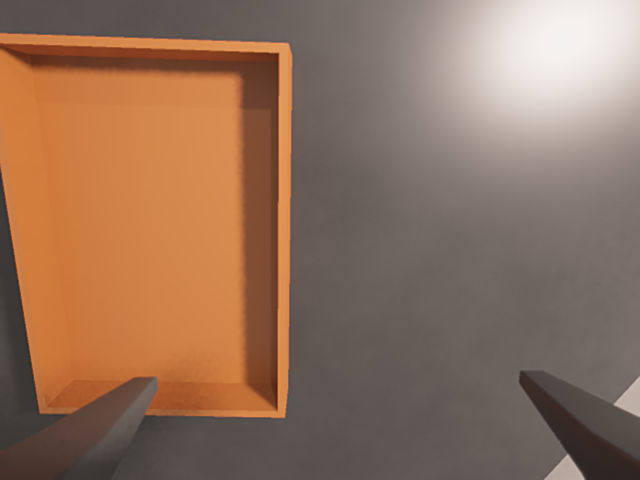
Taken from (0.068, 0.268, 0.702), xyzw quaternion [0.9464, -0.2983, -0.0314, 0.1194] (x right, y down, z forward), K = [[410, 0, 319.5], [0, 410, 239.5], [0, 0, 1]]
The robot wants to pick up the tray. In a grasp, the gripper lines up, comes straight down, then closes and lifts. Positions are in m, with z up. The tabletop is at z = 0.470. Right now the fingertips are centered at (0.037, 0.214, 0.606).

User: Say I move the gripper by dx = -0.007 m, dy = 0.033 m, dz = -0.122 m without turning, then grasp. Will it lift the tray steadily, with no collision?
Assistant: Yes.

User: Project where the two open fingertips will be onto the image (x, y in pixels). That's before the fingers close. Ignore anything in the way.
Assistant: (192, 212) and (370, 210)

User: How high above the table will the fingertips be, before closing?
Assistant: 0.014 m

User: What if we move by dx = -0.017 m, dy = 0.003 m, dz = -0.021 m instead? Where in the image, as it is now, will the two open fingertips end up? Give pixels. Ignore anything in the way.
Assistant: (136, 364) and (438, 360)
